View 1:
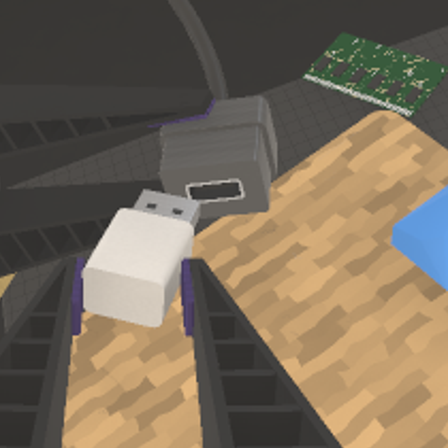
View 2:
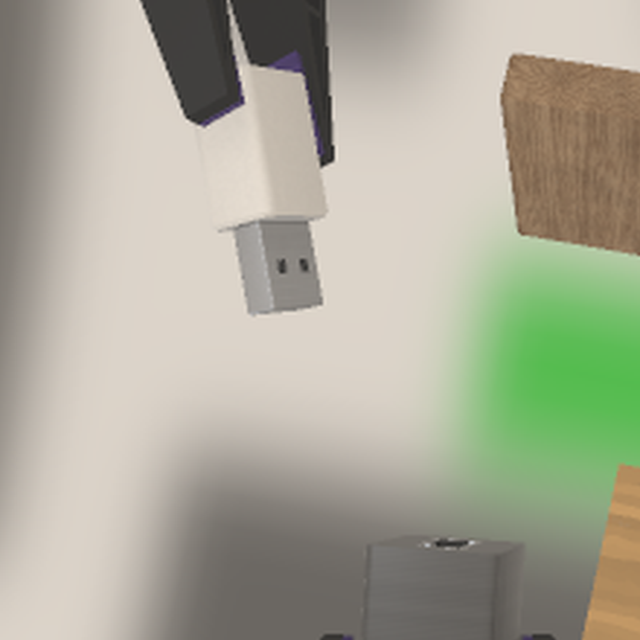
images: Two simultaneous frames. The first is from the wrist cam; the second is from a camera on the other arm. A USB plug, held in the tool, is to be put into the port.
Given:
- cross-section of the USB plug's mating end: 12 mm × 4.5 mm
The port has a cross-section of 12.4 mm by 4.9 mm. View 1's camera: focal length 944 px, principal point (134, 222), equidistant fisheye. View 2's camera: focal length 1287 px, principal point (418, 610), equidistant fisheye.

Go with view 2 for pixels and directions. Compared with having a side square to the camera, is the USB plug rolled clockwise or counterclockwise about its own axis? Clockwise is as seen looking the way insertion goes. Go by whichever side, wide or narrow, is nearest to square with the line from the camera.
Clockwise
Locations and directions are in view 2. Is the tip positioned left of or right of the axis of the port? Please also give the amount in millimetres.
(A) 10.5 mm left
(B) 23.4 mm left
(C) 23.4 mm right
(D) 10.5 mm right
B
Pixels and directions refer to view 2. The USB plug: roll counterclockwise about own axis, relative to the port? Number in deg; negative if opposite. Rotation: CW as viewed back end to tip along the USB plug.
-16
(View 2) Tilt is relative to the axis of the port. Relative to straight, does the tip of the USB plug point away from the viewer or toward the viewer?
away
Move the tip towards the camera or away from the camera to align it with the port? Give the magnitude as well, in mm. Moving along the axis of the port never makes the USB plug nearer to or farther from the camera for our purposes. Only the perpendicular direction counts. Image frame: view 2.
Towards, 4.7 mm
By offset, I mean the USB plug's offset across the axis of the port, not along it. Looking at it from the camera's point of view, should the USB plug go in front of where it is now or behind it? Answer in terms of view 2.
front
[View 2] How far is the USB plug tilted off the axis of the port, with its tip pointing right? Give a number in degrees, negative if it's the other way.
13
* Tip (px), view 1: (171, 203)
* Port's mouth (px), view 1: (214, 191)
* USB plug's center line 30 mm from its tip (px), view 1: (126, 289)
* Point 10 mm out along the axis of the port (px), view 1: (211, 219)
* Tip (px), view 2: (286, 310)
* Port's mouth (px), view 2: (450, 543)
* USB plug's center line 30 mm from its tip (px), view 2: (249, 97)
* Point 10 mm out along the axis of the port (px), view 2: (454, 468)
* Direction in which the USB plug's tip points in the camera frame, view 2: [0.17, 0.97, 0.19]
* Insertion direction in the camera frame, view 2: [-0.05, 0.99, 0.13]
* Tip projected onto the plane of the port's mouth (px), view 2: (275, 532)
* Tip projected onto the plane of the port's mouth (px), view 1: (185, 115)
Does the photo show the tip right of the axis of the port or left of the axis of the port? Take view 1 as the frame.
Left
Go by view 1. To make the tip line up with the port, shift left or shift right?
Right
